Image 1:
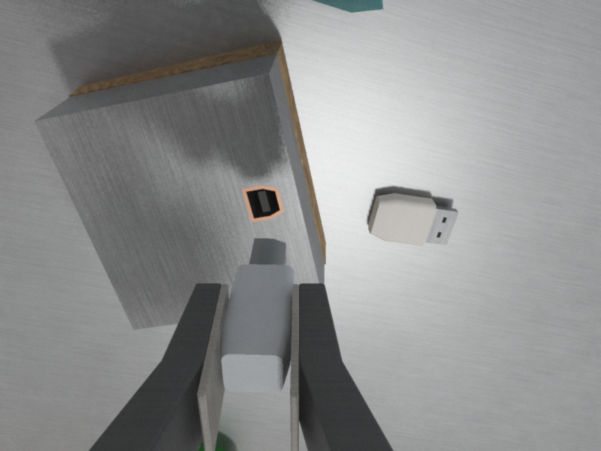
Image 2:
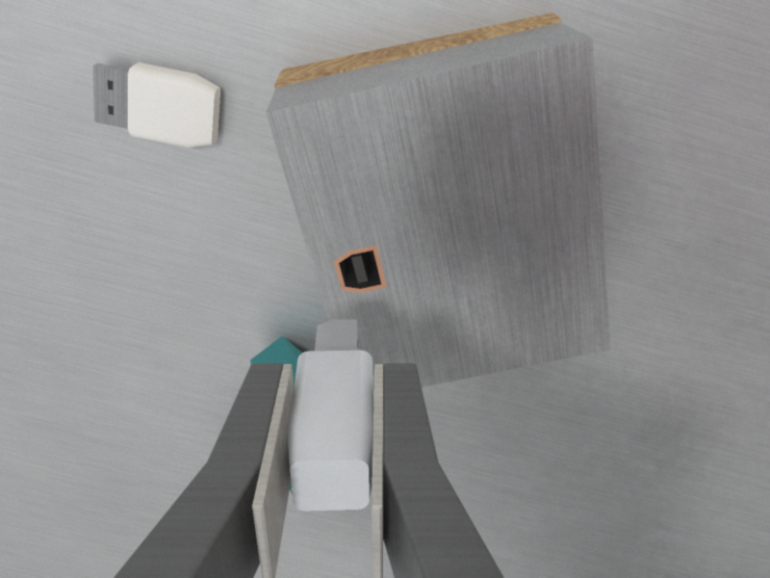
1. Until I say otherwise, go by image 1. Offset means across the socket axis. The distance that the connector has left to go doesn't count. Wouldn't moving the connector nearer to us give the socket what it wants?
No
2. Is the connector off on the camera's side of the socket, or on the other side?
the camera's side
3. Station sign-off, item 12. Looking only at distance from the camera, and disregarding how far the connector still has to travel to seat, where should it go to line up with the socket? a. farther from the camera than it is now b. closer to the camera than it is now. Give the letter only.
a
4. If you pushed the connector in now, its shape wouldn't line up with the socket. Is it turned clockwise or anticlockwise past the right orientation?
It's turned clockwise past it.
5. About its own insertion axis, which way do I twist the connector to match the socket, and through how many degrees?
Counterclockwise, through 12 degrees.
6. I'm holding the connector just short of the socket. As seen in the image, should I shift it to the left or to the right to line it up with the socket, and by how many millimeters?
To the left, 4.3 mm
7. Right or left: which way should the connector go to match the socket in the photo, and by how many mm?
Left, 4.3 mm
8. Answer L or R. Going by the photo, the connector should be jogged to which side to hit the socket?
L
